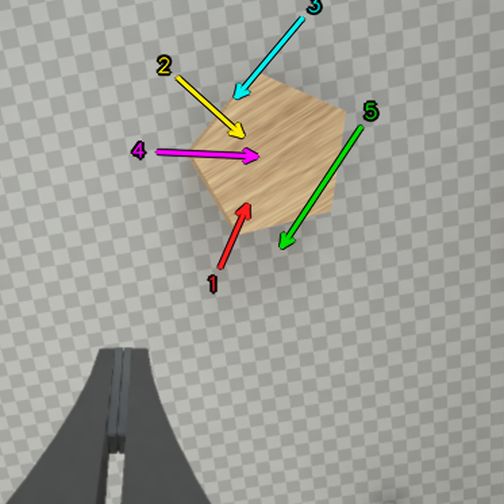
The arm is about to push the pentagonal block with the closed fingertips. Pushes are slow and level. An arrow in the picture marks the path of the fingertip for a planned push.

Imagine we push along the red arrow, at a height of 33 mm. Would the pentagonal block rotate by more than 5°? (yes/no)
no
